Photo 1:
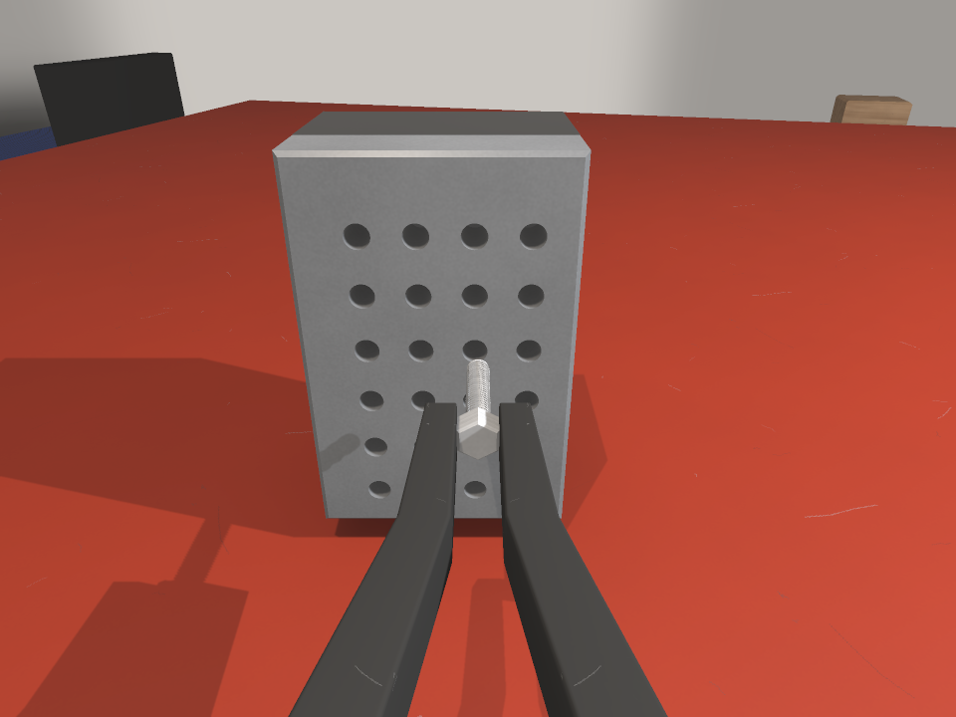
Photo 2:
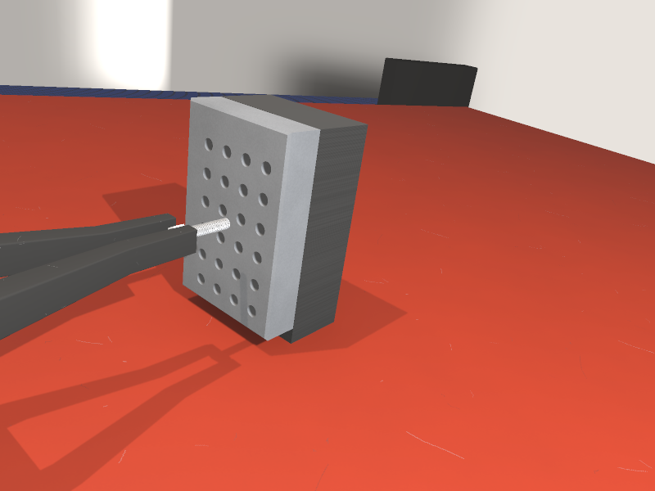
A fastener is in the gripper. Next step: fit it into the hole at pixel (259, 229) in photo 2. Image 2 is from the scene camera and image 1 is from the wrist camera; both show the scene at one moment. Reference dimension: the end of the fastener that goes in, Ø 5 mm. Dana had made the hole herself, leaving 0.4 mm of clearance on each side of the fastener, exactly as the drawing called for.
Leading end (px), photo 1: (477, 368)
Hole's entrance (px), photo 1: (528, 351)
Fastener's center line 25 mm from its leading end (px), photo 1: (477, 435)
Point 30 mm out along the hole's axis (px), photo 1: (539, 425)
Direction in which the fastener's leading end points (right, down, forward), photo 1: [0.00, -0.48, 0.88]
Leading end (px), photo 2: (226, 223)
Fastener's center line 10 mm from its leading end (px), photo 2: (207, 228)
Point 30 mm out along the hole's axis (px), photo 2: (203, 245)
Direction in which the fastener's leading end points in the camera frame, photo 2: [0.65, -0.22, 0.73]
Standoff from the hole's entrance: 8.7 mm
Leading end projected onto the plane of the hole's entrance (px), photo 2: (241, 219)
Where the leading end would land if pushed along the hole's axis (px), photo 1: (477, 349)
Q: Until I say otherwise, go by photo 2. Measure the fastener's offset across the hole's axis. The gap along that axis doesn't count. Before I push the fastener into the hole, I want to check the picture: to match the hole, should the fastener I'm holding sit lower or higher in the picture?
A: lower
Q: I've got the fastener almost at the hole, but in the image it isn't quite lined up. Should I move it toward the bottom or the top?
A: bottom
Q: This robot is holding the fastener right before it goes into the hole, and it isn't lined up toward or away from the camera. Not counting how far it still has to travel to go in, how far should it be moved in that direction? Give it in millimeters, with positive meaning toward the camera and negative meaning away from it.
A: +10.0 mm
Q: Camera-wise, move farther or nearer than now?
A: Nearer
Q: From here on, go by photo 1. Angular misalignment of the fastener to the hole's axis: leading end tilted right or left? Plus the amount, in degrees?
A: 0°
